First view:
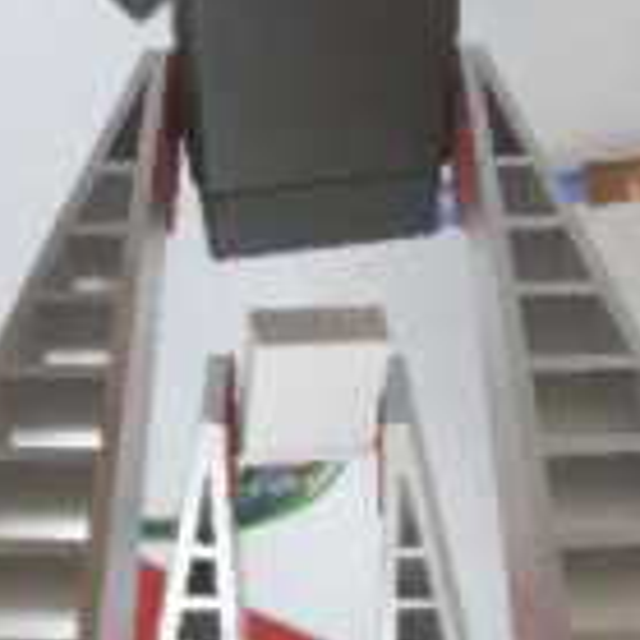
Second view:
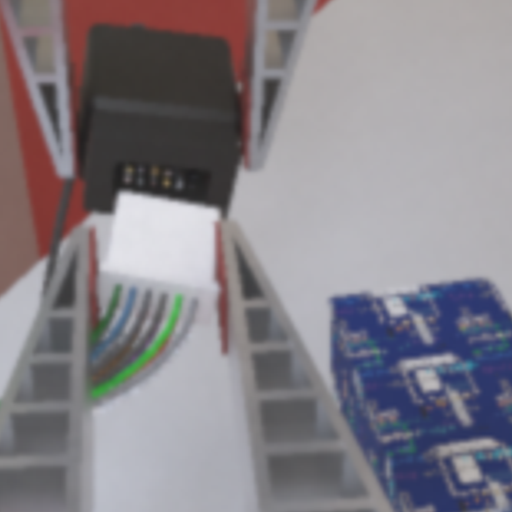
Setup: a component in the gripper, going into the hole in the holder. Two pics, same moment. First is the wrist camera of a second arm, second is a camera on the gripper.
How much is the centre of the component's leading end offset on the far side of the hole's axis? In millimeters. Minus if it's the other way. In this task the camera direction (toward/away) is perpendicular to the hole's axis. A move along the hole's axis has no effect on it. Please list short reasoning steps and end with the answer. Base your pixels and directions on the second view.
The second view: leading end at (167, 216), hole at (161, 182)
The first view: leading end at (320, 324), hole at (314, 205)
Let g be the gap along the axis, d the offset away from the second view's camera, and s the offset to the right in the second view
s ≈ 0.6 mm
In the second view it looks 6.0 mm out along the axis: 0.6 g + 0.8 d = 6.0
In the first view it looks 15.4 mm out along the axis: 0.8 g - 0.6 d + 0.03 s = 15.4
Solving: g = 15.9 mm, d = -4.4 mm
Answer: -4.4
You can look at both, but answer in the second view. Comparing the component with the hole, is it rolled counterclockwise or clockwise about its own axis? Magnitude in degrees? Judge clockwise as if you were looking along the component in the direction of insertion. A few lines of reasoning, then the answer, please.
Across its leading end, its midline runs from (117, 207) to (216, 225)
Matched to the hole, that would run from (117, 207) to (217, 225)
So it's rolled about 0°
Answer: 0°
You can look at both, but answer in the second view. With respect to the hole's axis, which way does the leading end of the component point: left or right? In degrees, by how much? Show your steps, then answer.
Leading end at (167, 216)
20 mm back along its center line: (156, 291)
If it were straight, that would be at (172, 292)
The difference has a component of 15.7 px left
At about 6.12 px/mm, that's 15.7 / 6.12 = 2.6 mm
Its rear end leans asin(2.6 / 20) = 7° that way, so its leading end points right
Answer: 7° right
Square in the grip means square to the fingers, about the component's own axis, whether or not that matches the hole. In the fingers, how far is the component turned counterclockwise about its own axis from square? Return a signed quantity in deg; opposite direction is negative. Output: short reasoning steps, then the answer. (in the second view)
Across its leading end, its midline runs from (117, 207) to (216, 225)
Square in the fingers, that would run from (116, 214) to (217, 217)
So it's rolled about 11° clockwise
Answer: -11
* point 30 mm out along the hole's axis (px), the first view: (318, 379)
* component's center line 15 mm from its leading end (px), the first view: (308, 406)
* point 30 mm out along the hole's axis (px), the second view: (168, 288)
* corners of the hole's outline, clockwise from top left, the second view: (115, 160), (212, 170), (205, 203), (110, 194)
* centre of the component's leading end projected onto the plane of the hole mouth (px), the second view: (163, 163)
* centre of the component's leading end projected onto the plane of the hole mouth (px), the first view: (318, 226)
